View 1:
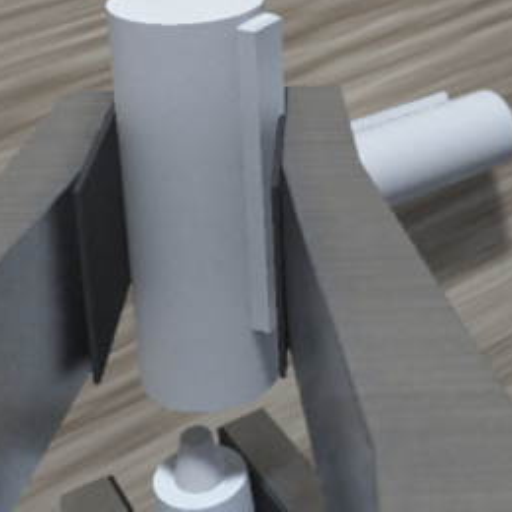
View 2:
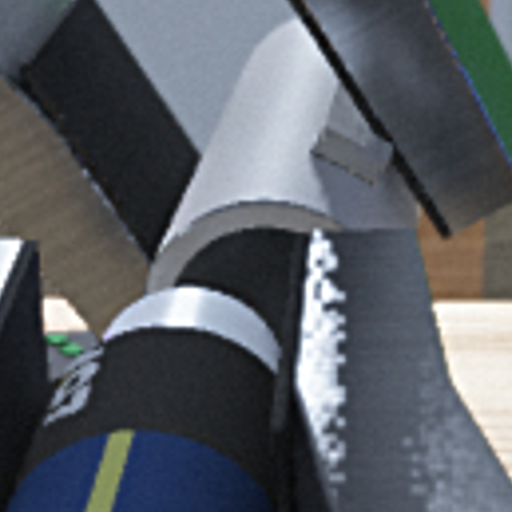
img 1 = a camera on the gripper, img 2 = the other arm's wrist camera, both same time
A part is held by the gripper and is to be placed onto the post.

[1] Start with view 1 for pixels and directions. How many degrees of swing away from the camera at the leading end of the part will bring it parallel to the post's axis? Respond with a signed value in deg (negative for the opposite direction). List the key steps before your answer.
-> If it were straight, the part would be seen about 54° from end-on
It's seen about 56° from end-on
Its tail end leans 56 - 54 = 2° away from the camera, so its leading end points towards the camera
Answer: 2
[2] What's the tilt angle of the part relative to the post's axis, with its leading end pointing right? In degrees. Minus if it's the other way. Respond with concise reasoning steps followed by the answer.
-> Leading end at (211, 371)
30 mm back along its center line: (197, 165)
If it were straight, that would be at (189, 170)
The difference has a component of 8.4 px right
At about 8.18 px/mm, that's 8.4 / 8.18 = 1.0 mm
Its tail end leans asin(1.0 / 30) = 2° that way, so its leading end points left
Answer: -2
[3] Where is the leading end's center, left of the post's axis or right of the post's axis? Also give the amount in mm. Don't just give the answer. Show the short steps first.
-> Leading end at (211, 371), post at (195, 435)
Gap along the axis ≈ 7.1 mm
Pushed straight on, it lands at (215, 415)
Its miss has a component of 22.6 px right
Scale that way ≈ 7.64 px/mm
Offset = 22.6 / 7.64 = 3.0 mm
Answer: right, 3.0 mm
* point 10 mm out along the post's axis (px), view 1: (188, 373)
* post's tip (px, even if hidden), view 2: (201, 333)
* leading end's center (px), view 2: (269, 321)
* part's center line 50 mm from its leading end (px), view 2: (335, 112)
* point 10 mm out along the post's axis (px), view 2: (215, 278)
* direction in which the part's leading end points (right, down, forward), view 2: [-0.02, 0.31, -0.95]
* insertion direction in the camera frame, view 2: [0.02, 0.33, -0.94]
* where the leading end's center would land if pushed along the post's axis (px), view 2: (261, 362)
